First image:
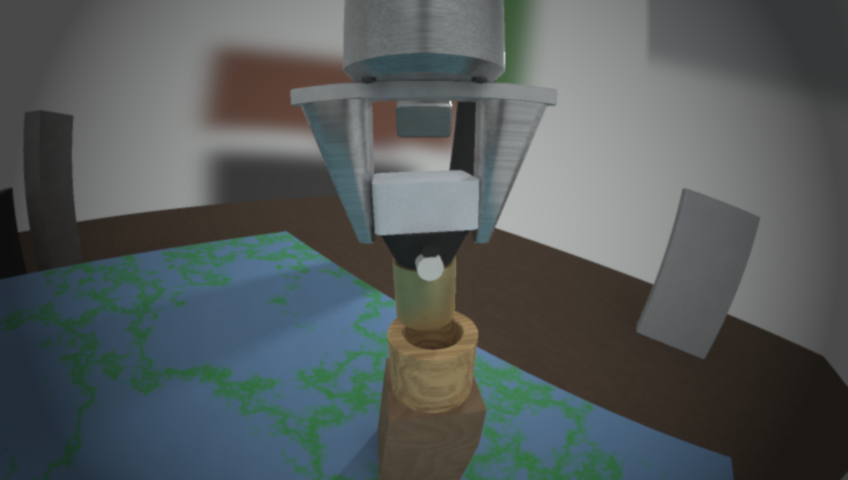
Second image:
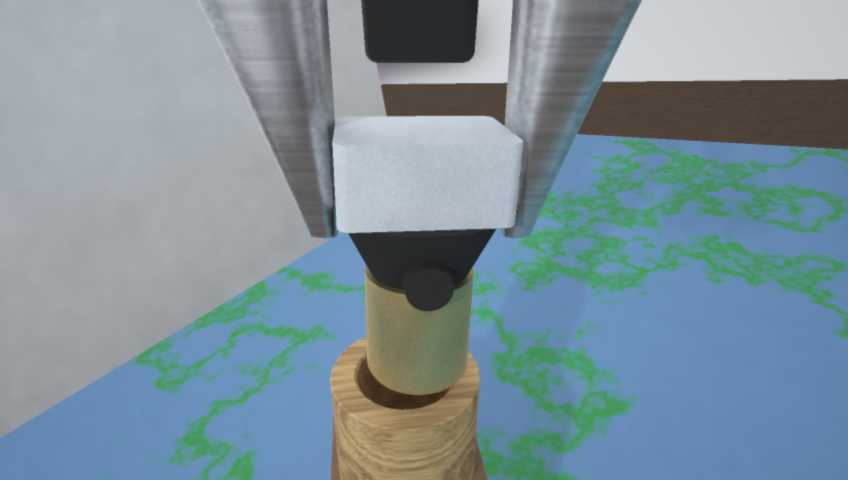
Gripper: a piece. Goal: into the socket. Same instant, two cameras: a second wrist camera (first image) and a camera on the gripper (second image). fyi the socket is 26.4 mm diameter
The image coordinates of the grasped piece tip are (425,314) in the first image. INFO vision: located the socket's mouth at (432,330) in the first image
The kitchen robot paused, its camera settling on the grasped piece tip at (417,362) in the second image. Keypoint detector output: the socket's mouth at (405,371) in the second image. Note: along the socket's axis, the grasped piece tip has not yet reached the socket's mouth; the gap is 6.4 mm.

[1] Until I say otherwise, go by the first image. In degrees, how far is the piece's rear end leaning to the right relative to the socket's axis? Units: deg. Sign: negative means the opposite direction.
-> -1.1

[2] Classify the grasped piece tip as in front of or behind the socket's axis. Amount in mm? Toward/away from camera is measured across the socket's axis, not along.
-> 3.6 mm behind

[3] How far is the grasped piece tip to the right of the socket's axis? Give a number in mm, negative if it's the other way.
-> -3.4

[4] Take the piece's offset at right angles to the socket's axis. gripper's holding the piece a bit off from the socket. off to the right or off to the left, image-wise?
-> to the left
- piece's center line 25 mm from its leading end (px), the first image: (424,263)
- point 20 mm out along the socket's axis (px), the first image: (433,291)
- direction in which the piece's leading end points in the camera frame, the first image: [0.02, 0.94, 0.35]
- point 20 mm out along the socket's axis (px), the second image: (404,310)
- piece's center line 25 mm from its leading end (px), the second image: (419,277)
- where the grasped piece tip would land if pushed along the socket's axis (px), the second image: (417,381)
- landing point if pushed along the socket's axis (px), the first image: (425,325)
